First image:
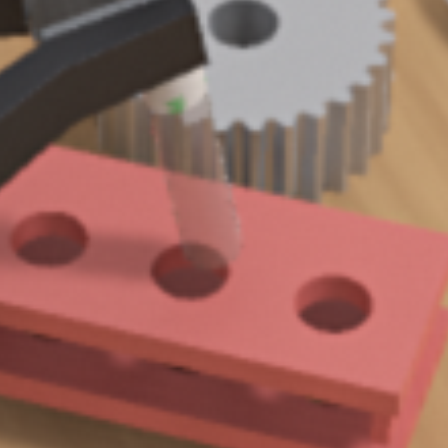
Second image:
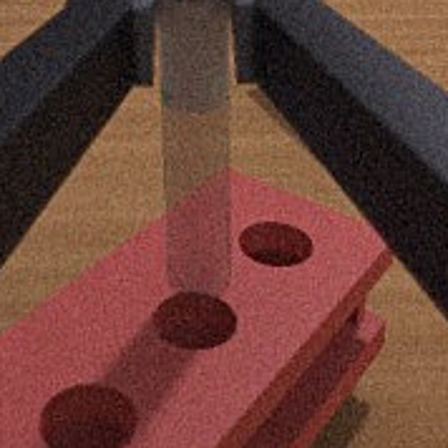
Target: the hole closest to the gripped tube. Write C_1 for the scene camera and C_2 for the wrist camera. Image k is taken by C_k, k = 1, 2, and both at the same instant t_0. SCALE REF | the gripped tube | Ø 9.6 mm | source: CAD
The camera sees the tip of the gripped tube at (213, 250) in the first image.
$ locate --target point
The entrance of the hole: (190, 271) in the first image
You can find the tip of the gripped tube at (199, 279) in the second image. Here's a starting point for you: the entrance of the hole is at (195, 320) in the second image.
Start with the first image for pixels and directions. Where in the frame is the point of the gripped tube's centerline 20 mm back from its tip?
(191, 158)
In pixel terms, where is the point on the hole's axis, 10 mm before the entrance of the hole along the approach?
(190, 226)
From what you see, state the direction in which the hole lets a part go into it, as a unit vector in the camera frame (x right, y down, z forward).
[0.01, 0.55, 0.84]
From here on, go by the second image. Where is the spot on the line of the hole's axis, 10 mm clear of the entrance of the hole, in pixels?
(198, 261)
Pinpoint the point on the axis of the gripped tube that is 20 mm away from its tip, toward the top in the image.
(197, 174)
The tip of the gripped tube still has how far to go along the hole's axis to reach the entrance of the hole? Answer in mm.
4.1 mm
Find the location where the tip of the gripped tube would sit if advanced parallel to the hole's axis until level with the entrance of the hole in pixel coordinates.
(198, 303)
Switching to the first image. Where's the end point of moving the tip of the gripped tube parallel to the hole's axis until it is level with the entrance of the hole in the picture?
(213, 268)
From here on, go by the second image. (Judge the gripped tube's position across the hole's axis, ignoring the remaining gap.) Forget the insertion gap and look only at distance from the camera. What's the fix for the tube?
Move it toward the camera.
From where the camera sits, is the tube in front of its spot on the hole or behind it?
behind
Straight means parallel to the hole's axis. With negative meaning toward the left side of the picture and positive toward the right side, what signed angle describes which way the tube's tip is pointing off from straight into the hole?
+3°
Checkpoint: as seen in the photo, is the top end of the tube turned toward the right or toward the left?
left
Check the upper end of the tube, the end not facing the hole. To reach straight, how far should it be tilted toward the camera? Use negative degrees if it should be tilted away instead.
-10°
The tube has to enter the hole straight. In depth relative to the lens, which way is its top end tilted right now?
Toward the lens
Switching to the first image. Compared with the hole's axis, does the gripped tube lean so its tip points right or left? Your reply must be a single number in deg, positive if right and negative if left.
10
